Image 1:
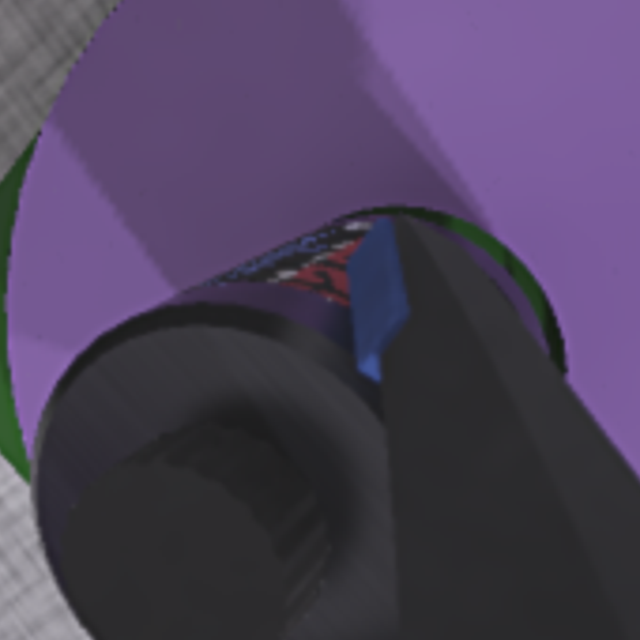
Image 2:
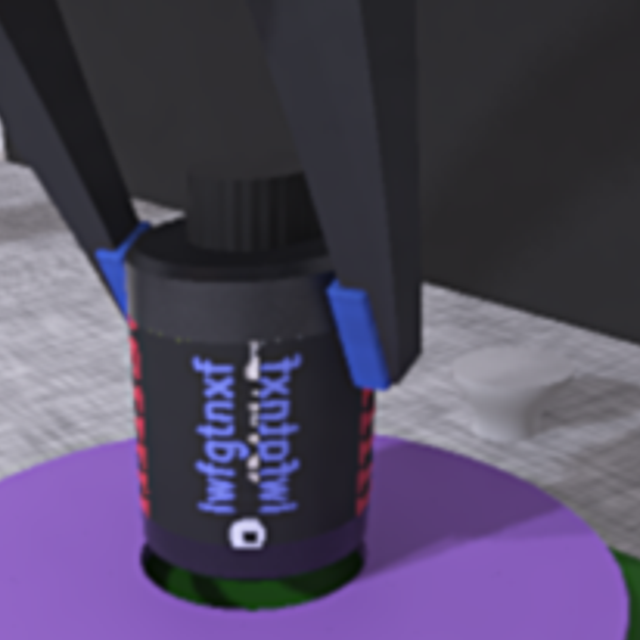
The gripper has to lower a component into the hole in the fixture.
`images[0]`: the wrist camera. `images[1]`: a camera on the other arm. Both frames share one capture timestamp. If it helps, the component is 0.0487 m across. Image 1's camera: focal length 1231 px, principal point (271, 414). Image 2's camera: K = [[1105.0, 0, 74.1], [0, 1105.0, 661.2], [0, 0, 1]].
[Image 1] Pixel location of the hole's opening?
(401, 369)
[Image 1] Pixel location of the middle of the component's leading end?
(389, 375)
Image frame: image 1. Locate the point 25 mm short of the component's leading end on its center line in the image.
(336, 425)
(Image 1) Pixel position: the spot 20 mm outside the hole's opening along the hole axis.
(361, 406)
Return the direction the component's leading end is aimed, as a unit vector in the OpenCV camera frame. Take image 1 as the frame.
[0.37, -0.29, 0.88]
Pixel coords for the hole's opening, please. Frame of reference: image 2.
(251, 551)
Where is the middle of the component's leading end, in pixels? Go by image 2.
(253, 529)
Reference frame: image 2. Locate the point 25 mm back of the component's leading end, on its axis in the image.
(253, 423)
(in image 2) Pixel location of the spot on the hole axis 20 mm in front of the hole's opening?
(251, 469)
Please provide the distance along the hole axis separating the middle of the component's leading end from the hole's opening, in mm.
5.3 mm
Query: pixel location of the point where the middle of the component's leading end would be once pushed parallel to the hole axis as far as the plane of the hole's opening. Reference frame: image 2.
(253, 550)
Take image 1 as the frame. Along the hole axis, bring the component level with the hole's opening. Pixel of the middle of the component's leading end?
(399, 366)
